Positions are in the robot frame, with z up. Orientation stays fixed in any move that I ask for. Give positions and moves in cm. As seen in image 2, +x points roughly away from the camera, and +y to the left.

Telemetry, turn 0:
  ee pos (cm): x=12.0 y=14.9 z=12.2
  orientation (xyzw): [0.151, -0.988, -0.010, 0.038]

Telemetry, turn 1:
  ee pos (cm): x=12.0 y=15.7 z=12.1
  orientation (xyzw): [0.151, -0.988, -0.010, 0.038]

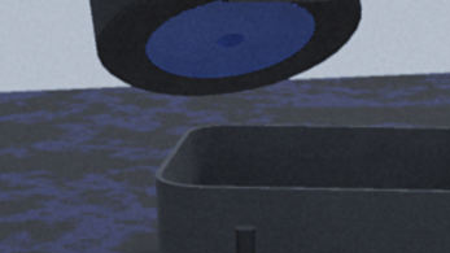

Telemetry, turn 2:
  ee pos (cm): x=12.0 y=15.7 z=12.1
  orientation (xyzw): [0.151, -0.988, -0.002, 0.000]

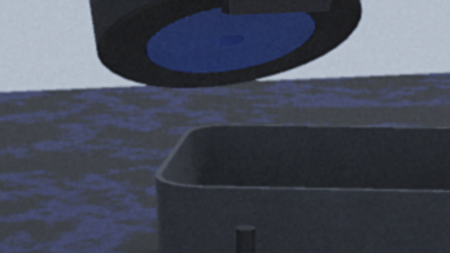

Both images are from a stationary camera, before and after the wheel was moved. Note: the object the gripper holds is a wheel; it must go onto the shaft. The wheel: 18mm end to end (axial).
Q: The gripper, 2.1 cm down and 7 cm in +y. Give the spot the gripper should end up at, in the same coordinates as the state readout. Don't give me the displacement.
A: x=12.0 y=22.7 z=10.0
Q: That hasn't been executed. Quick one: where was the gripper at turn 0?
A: x=12.0 y=14.9 z=12.2
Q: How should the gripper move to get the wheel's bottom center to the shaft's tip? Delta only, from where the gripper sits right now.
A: x=0.2 y=-0.3 z=-4.2
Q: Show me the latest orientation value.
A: [0.151, -0.988, -0.002, 0.000]
